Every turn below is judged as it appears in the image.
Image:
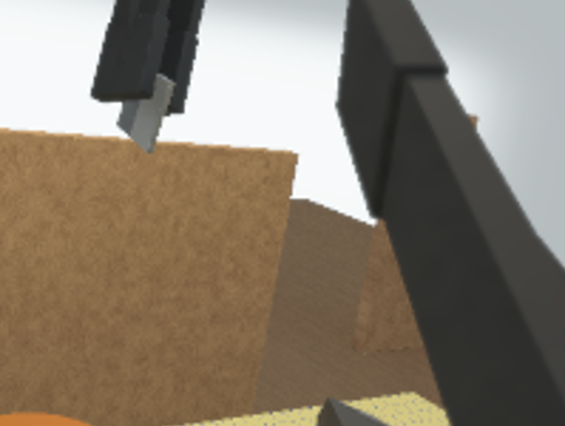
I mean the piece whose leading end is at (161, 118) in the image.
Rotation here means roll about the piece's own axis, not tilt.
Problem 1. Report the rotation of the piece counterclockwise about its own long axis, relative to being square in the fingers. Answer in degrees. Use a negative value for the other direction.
13
